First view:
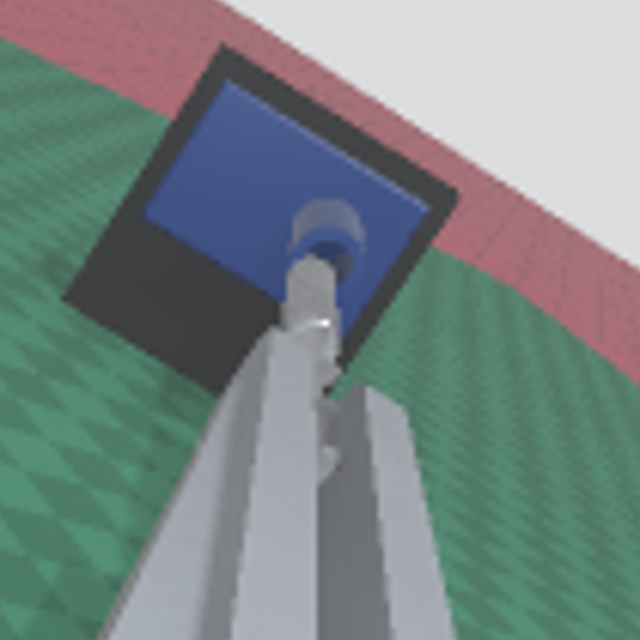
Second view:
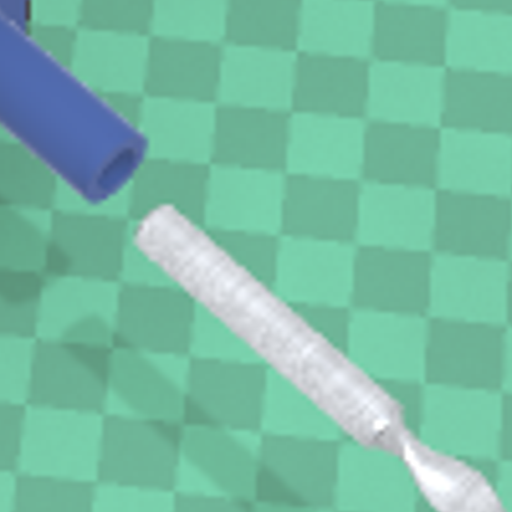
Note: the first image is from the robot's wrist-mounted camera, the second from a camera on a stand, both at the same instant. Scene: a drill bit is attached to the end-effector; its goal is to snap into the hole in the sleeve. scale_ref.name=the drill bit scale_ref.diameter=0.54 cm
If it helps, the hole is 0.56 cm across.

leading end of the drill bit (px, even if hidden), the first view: (311, 279)
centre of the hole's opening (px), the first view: (327, 264)
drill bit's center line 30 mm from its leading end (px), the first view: (310, 339)
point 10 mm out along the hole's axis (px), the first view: (328, 280)
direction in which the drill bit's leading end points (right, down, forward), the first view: [0.05, -0.19, 0.98]
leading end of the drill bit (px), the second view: (150, 222)
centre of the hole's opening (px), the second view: (116, 169)
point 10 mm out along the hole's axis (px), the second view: (185, 229)
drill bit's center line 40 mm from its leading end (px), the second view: (439, 476)
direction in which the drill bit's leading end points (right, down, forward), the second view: [-0.67, -0.63, 0.40]
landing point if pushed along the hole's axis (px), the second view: (106, 184)
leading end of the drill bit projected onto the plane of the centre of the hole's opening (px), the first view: (311, 269)

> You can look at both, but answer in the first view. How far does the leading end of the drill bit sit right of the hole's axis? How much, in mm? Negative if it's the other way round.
-1.9

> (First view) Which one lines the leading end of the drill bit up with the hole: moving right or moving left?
right

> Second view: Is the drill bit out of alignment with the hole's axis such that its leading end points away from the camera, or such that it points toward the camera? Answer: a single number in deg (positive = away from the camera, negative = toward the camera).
0
